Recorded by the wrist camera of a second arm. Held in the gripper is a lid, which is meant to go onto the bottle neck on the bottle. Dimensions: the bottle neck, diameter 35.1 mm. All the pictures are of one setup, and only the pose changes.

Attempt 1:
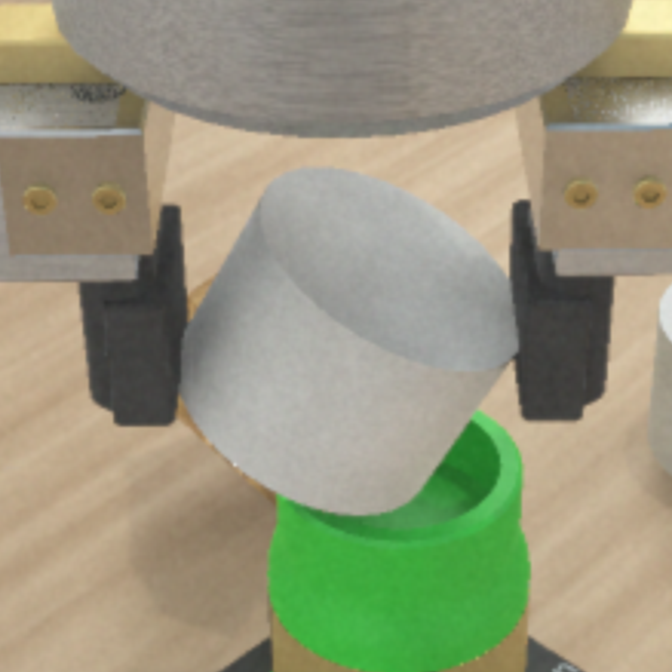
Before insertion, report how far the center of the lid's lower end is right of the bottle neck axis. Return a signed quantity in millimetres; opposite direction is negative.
-13.4
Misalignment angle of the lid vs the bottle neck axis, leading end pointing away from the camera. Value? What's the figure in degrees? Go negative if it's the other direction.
2.3
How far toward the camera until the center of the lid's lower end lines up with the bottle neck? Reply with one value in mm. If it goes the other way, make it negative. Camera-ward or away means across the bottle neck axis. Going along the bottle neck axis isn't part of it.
0.0
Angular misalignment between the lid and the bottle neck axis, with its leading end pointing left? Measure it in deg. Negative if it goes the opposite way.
27.5
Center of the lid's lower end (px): (303, 408)
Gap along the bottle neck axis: 9.6 mm

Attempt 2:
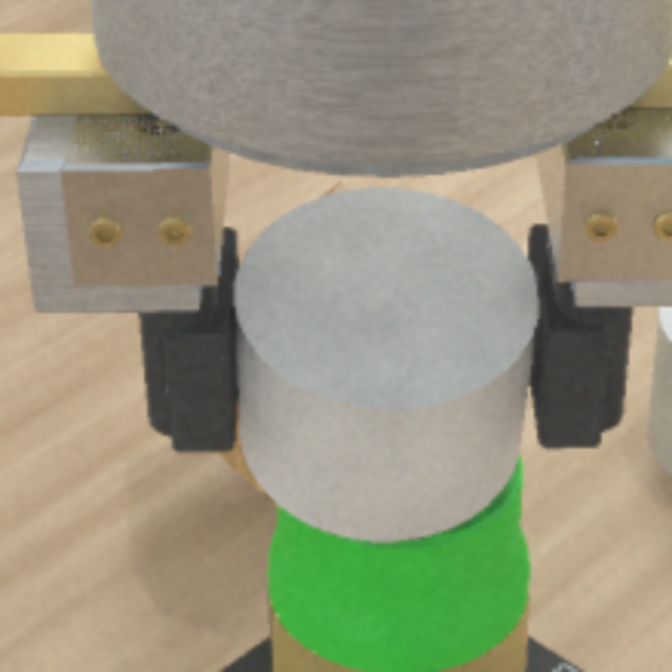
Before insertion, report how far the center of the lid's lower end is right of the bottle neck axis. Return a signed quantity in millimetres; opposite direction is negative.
-2.6
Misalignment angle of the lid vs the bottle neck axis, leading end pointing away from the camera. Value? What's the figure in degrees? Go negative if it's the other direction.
12.8
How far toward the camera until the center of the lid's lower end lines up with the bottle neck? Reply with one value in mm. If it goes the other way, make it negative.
-0.6
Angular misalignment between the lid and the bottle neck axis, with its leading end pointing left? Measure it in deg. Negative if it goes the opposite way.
1.9
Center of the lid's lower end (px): (380, 426)
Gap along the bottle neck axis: 6.7 mm
